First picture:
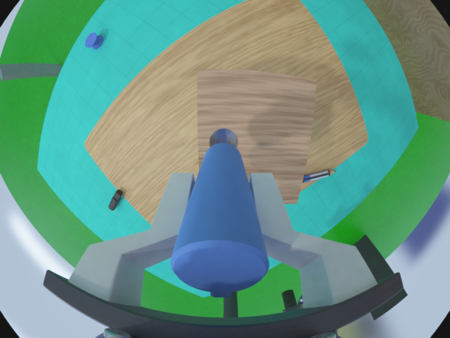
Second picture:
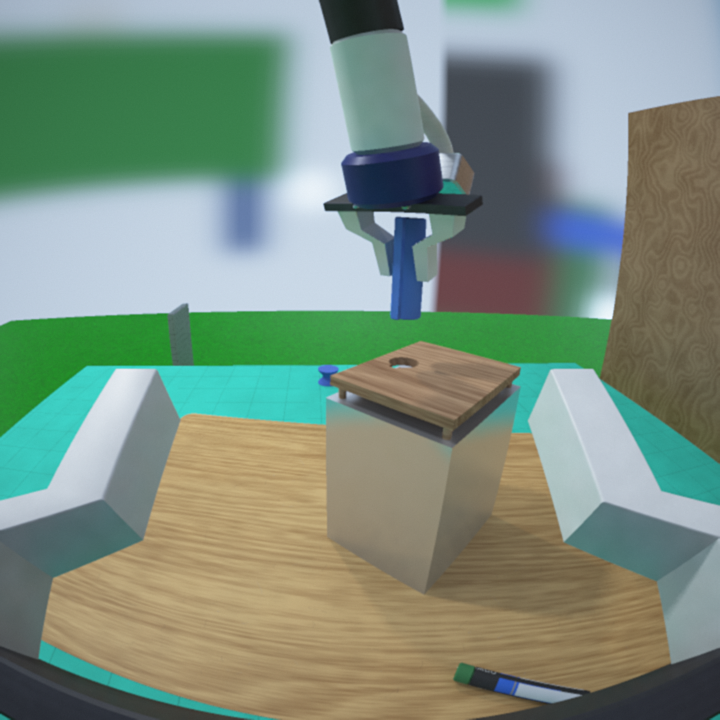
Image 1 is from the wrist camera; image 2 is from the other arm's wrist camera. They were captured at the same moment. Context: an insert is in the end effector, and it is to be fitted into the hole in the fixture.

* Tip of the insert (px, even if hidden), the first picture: (222, 160)
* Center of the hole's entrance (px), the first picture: (224, 143)
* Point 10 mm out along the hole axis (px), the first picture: (223, 146)
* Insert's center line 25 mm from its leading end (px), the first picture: (222, 183)
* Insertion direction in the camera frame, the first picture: [0.00, -0.39, 0.92]
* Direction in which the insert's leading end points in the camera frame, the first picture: [0.00, -0.39, 0.92]
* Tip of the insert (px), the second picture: (405, 316)
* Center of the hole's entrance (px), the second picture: (403, 362)
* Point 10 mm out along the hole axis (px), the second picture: (404, 348)
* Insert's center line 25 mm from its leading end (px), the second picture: (407, 278)
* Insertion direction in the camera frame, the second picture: [-0.03, 0.94, 0.34]
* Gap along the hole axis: 32 mm
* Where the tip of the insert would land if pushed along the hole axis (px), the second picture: (402, 362)
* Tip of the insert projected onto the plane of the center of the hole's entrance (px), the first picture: (223, 145)
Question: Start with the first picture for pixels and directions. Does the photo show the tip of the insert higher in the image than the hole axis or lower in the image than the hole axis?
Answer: Lower
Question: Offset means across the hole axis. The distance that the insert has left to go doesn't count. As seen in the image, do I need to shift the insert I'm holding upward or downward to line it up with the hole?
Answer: upward
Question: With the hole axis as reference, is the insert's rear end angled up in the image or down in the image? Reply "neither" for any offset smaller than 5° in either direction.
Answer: neither
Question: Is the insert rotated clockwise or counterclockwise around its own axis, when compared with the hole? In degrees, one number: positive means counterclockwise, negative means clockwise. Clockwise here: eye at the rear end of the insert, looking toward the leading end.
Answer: +1
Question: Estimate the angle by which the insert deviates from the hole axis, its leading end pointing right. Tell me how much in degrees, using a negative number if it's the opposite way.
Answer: 0
